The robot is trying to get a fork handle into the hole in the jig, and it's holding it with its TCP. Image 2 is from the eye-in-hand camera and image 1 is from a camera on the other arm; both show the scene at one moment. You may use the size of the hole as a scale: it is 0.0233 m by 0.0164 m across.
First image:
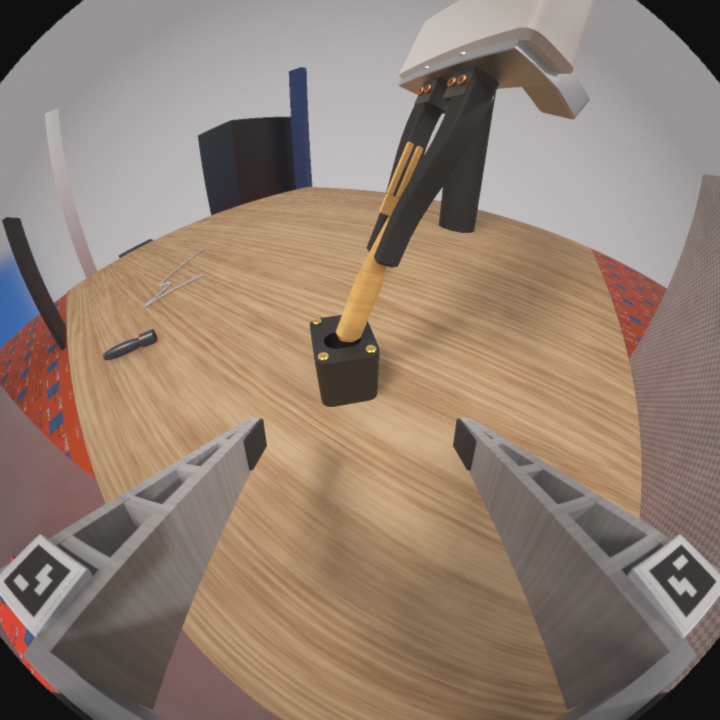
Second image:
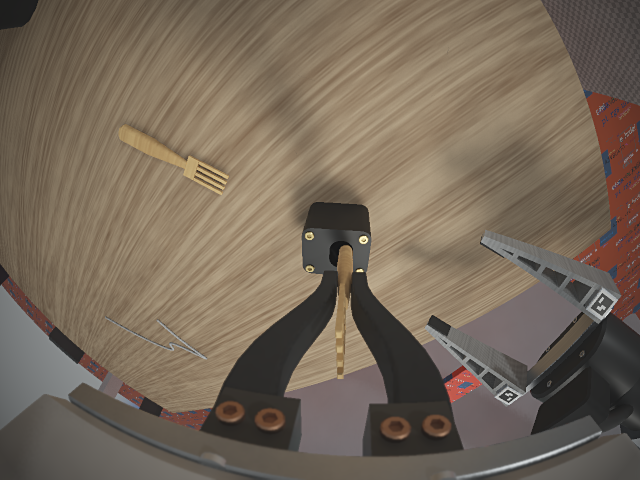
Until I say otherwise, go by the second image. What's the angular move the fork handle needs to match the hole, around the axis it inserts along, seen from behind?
7 degrees clockwise
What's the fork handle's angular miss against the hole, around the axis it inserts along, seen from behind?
7 degrees counterclockwise
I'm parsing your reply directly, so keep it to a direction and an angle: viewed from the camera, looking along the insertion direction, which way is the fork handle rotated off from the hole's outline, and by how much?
counterclockwise 7°
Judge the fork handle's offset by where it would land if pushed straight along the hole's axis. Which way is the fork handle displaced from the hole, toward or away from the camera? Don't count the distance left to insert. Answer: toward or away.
toward
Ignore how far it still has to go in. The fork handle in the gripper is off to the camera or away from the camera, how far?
To the camera, 1.9 mm.
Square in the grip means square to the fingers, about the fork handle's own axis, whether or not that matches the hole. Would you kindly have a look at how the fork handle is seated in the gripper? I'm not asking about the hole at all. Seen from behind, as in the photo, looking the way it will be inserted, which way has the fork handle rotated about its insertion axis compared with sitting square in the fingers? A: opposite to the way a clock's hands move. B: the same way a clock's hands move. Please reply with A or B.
A
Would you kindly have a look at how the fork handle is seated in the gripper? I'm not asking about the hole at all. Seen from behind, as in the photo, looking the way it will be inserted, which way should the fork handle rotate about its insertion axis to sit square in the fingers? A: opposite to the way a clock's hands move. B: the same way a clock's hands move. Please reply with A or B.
B
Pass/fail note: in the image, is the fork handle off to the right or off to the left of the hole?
Off to the right
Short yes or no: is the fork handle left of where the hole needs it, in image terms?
No
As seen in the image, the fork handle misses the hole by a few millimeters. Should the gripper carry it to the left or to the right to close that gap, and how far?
To the left, 3.6 mm
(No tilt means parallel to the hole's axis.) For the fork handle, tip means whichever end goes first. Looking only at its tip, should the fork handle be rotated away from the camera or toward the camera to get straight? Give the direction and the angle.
Toward the camera, 21°
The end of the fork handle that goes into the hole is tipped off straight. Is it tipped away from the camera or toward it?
away
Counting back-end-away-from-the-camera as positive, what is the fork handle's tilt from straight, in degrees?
-21 degrees
